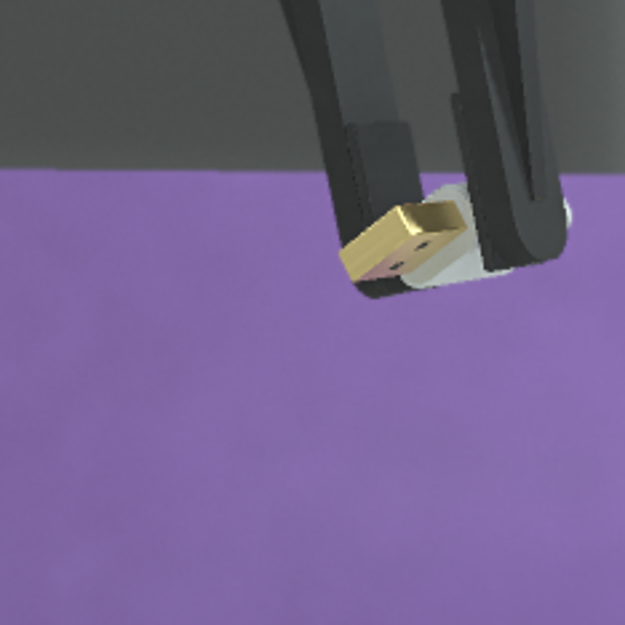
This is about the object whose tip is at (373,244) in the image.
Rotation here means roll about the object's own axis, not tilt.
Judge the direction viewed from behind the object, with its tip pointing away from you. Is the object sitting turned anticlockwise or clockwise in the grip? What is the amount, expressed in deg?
20° clockwise

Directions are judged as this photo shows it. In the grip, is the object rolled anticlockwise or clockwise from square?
anticlockwise

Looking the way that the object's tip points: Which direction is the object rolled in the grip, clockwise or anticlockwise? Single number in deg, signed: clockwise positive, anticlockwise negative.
+20

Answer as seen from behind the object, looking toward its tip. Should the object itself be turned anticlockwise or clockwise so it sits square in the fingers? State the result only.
anticlockwise
